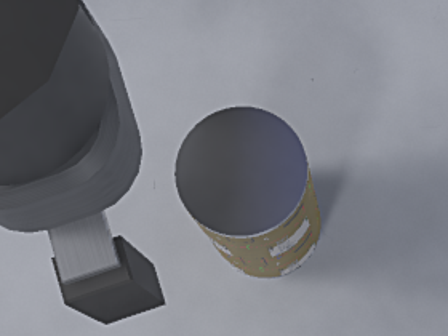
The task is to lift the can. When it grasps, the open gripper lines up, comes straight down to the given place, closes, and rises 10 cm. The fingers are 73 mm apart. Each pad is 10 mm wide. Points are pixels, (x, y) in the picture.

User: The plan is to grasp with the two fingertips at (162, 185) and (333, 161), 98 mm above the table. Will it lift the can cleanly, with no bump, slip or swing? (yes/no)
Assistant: yes
